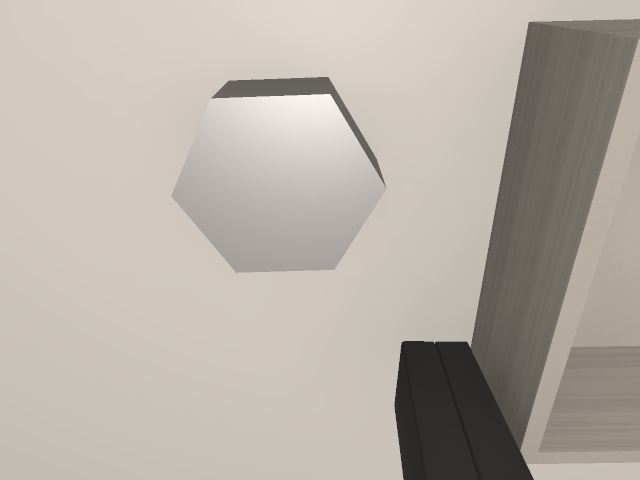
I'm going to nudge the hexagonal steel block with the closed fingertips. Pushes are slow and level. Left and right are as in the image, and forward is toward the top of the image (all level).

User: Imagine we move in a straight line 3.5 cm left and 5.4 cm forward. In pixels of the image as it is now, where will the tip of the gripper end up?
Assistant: (289, 184)

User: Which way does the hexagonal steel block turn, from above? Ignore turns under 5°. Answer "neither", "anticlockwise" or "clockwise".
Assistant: neither
